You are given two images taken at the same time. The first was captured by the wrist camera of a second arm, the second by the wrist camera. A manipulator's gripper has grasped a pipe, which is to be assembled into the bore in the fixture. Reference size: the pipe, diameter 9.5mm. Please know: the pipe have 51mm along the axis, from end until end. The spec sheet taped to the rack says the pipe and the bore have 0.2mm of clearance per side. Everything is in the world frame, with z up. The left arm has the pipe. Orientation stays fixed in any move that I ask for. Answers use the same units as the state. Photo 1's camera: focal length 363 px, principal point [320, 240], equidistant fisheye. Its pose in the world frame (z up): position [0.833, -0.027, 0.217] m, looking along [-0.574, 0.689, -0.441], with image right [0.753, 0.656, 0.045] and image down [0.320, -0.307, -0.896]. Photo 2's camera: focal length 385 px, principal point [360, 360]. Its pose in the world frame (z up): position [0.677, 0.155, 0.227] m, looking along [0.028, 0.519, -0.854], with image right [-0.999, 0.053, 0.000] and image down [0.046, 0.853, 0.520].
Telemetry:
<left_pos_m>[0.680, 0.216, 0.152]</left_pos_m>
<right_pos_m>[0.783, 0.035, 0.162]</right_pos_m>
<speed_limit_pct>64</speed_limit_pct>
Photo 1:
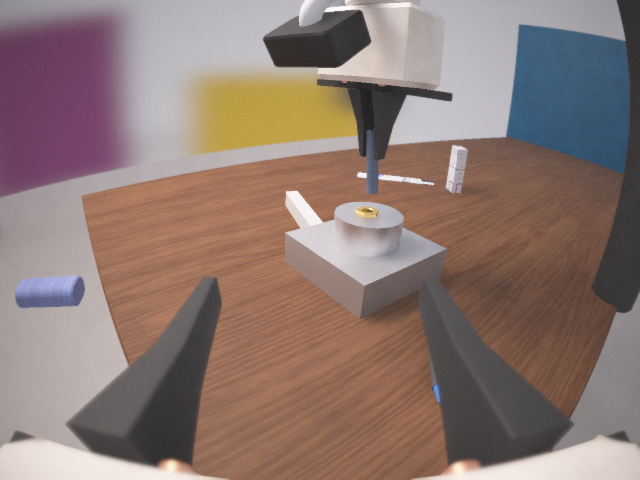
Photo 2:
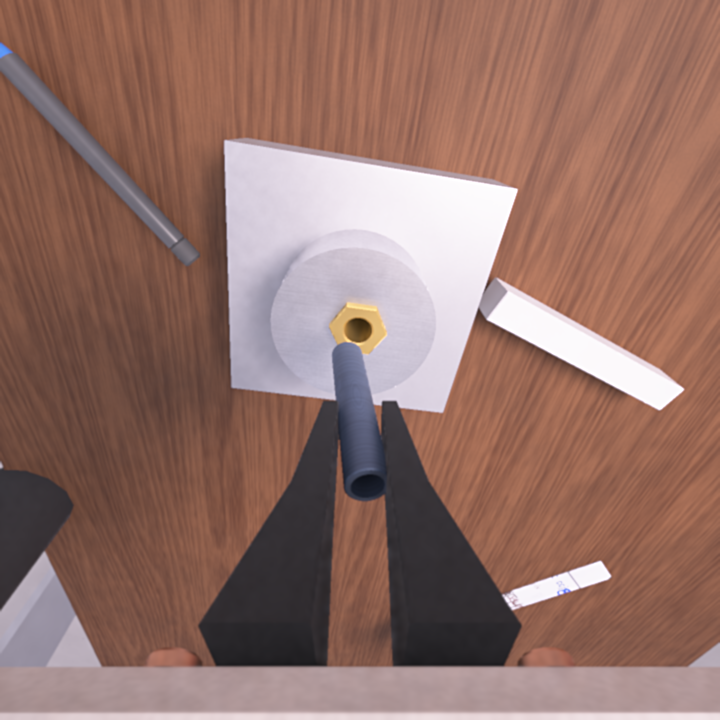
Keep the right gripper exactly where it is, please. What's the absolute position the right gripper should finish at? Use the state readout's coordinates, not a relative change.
[0.783, 0.035, 0.162]

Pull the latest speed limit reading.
64%
